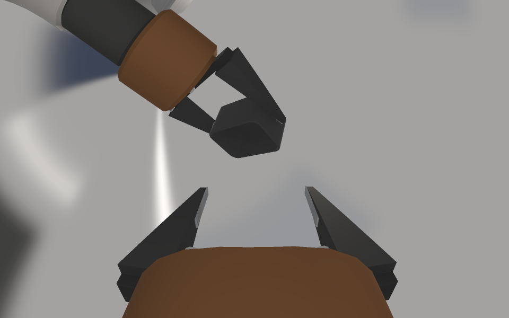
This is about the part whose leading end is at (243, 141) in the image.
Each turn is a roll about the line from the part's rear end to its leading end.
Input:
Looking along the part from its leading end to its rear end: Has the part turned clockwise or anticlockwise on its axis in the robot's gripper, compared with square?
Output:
Clockwise
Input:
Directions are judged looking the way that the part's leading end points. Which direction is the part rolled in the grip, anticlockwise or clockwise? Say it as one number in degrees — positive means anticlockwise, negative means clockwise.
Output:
11.4
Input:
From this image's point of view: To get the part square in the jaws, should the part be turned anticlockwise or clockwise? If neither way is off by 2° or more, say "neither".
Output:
Anticlockwise
